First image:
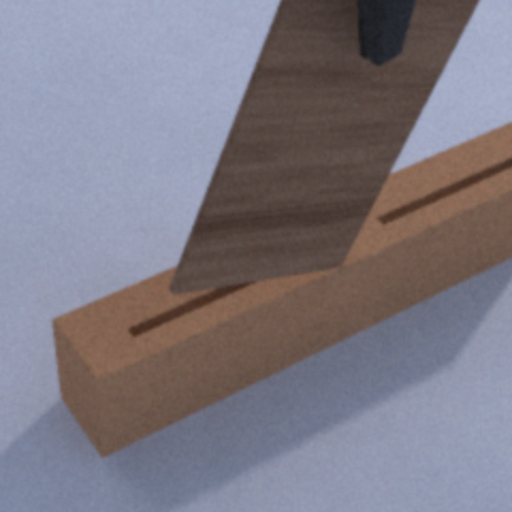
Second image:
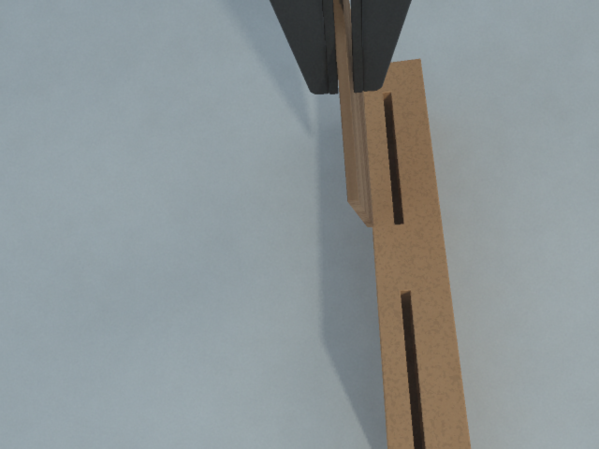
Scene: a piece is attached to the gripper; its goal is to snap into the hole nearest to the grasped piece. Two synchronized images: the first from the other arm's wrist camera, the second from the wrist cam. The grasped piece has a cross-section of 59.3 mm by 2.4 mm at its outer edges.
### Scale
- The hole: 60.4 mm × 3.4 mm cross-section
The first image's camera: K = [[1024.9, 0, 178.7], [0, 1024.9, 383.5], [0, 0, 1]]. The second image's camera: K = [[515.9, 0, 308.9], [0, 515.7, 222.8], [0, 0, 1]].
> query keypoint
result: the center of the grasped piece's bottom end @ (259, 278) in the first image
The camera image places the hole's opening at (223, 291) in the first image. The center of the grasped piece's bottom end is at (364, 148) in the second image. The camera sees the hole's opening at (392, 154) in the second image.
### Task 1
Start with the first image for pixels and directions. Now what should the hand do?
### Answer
Tilt the piece's back end 15 degrees left and 12 degrees toward the camera, pivoting on its lower end. Move the piece 9.4 mm left and 5.9 mm away from the camera. Then guide it straight in.
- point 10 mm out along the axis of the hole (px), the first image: (225, 265)
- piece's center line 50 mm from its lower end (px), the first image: (335, 113)
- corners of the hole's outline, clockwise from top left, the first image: (127, 328), (307, 248), (314, 255), (133, 337)
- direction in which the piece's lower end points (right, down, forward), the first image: [-0.30, 0.71, 0.64]
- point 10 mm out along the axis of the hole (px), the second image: (391, 140)
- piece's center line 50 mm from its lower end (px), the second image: (354, 109)
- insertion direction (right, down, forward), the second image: [0.17, 0.40, 0.90]
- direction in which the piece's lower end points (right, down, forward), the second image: [0.16, 0.07, 0.98]
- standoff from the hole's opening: 12.6 mm
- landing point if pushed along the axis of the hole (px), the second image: (366, 165)
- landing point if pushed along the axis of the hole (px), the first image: (255, 309)
